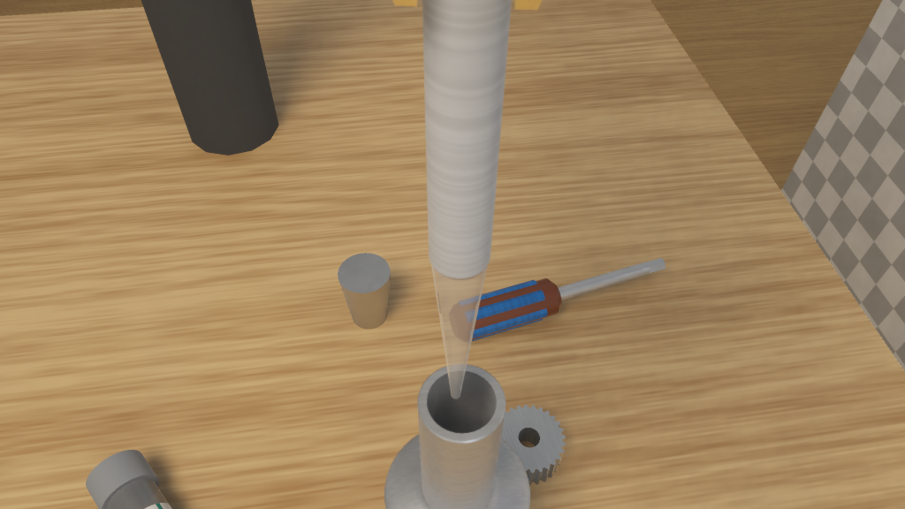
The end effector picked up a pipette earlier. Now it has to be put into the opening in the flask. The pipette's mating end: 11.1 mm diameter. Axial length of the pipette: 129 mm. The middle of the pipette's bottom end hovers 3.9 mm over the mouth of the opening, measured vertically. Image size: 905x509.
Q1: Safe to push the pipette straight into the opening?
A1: Yes. It's lined up and straight, so push it straight in.
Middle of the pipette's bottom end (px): (455, 395)
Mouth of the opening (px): (461, 400)
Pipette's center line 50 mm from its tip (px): (459, 268)
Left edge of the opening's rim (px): (426, 399)
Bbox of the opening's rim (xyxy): [426, 370, 496, 433]
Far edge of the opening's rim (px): (462, 370)
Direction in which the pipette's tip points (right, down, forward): [-0.01, 0.65, 0.76]
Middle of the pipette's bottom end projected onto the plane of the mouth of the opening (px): (455, 402)
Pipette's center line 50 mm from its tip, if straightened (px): (459, 268)
